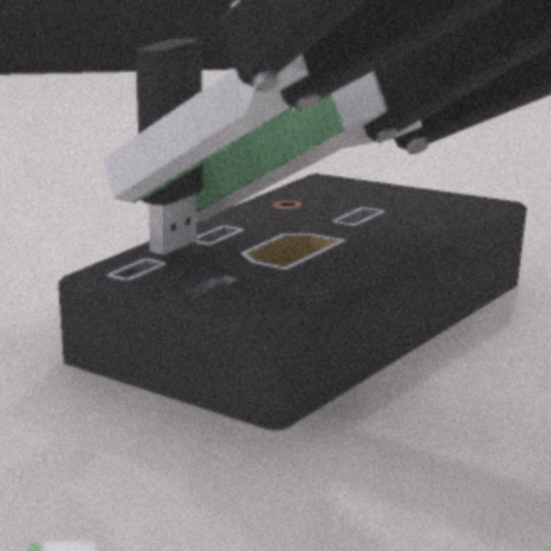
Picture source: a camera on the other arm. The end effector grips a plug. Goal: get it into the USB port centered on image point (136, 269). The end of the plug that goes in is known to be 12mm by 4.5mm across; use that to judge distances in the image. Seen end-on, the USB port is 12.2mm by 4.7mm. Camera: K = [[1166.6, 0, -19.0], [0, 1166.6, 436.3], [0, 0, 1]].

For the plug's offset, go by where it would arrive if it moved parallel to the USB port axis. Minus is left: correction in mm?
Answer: -8.5 mm
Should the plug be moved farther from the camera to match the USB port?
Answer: No
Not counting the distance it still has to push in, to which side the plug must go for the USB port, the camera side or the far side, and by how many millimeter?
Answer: To the camera side, 7.3 mm.
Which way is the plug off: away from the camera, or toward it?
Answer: away
